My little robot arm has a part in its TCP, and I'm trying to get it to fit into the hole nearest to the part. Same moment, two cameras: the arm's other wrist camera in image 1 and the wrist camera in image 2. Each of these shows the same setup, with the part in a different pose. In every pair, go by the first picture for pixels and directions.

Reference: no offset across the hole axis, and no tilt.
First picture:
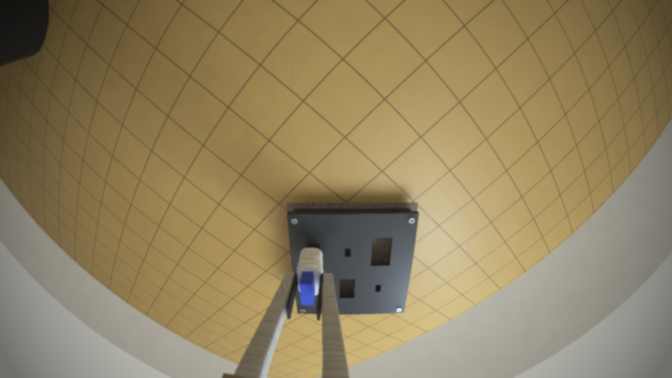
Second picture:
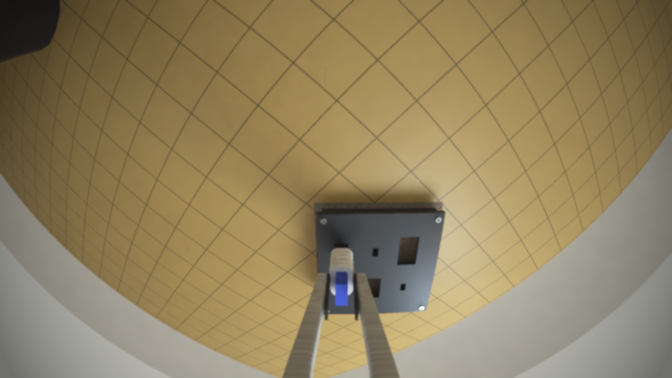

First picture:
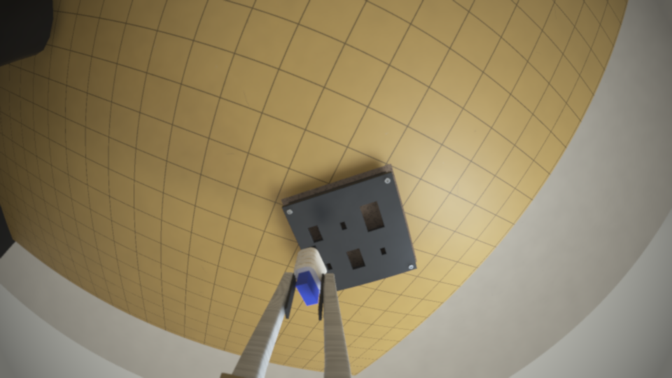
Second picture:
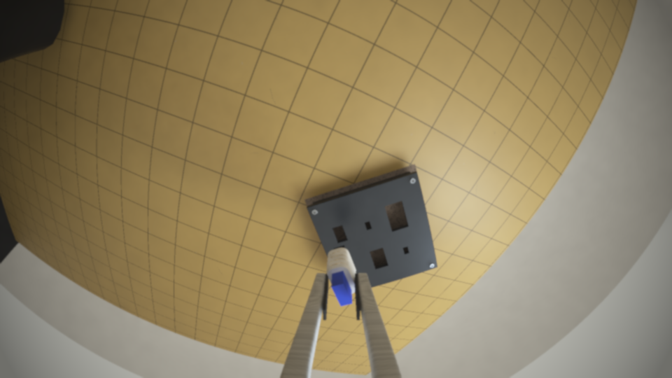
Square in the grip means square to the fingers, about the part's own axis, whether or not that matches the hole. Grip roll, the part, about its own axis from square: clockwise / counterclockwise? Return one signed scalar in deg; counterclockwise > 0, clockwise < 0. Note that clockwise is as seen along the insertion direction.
19
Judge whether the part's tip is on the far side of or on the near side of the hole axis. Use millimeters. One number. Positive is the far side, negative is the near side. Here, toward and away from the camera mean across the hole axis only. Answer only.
-1
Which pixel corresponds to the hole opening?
(315, 234)

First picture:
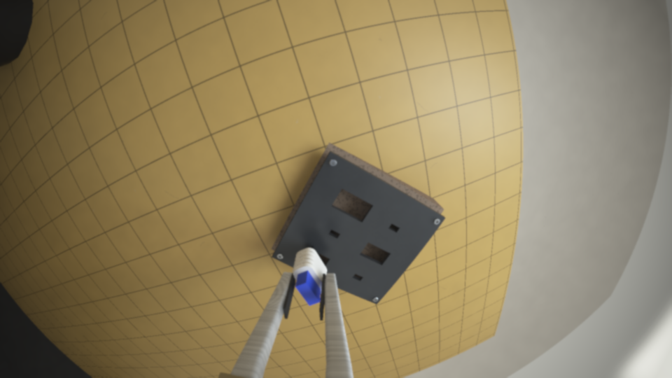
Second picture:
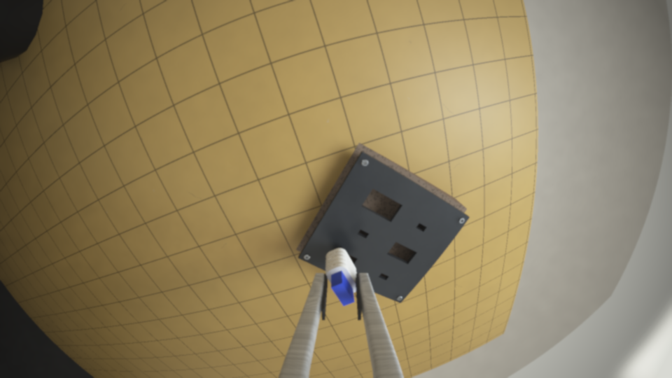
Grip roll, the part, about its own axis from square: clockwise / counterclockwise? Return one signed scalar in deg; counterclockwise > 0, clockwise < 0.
26
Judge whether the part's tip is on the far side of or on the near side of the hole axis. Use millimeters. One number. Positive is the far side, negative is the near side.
-5
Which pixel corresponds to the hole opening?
(318, 259)
